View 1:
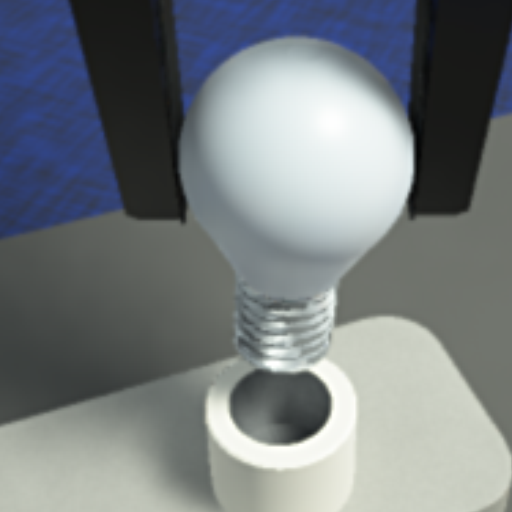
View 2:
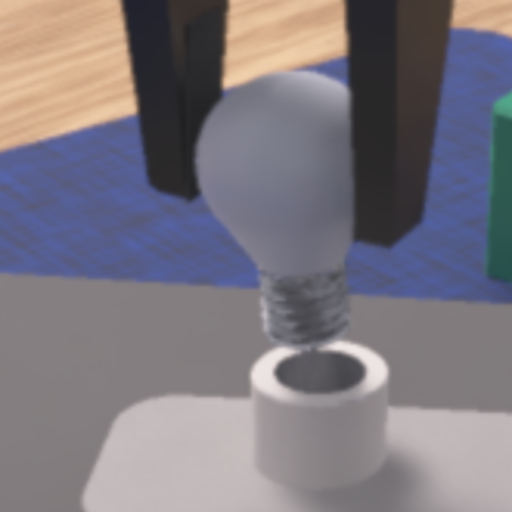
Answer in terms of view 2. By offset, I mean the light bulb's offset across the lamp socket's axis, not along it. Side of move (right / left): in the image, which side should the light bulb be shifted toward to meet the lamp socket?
Right

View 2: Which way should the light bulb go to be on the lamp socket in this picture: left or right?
right

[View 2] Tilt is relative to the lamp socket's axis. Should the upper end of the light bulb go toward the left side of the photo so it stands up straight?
No

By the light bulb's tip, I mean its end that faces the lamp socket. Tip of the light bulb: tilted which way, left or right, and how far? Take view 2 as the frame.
5.3° to the right

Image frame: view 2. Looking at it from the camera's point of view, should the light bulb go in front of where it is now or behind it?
behind

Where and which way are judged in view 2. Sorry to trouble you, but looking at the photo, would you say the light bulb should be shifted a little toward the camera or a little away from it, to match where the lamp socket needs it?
away

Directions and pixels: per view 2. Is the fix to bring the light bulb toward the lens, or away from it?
Away from the lens, 3 mm.
